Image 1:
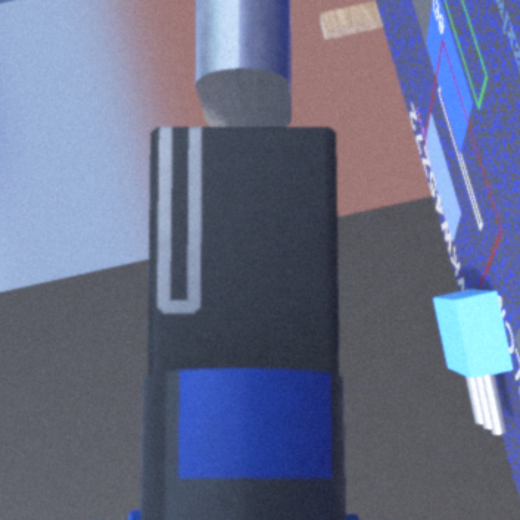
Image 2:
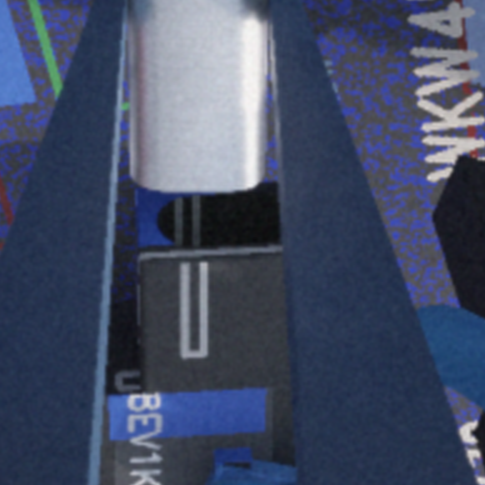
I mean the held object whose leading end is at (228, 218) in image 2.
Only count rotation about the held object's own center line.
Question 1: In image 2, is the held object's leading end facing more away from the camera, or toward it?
Toward
